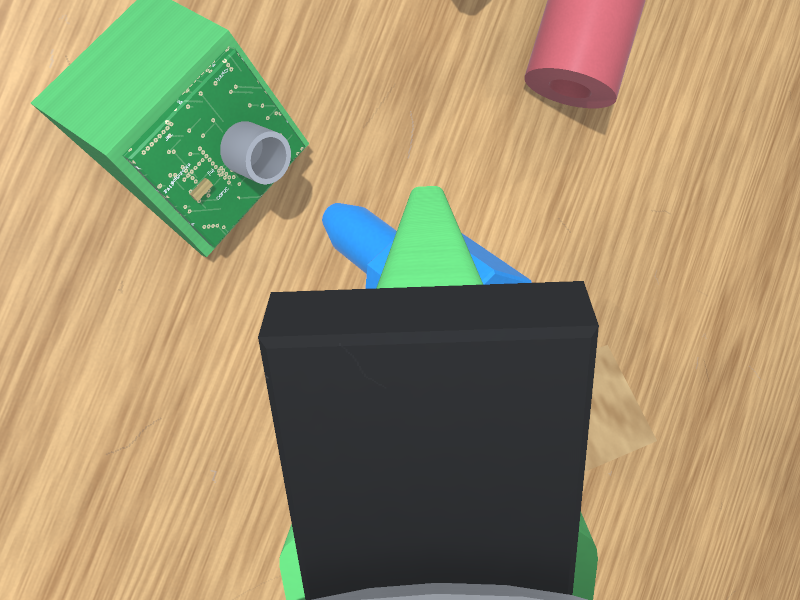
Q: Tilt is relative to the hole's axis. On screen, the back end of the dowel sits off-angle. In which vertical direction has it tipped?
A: Down
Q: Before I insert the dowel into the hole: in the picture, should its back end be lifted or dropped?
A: Lifted
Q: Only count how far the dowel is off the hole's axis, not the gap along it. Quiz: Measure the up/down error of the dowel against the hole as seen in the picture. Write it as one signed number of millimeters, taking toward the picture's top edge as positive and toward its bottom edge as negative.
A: -6 mm
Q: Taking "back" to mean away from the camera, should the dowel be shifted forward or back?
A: back
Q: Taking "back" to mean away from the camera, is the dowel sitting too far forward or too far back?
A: too far forward
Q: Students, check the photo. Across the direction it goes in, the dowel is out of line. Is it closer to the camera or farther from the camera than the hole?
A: Closer
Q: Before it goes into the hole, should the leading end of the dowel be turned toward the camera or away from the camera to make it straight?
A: away
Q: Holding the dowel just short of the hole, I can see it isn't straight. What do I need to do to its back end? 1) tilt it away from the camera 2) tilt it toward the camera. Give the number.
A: 2
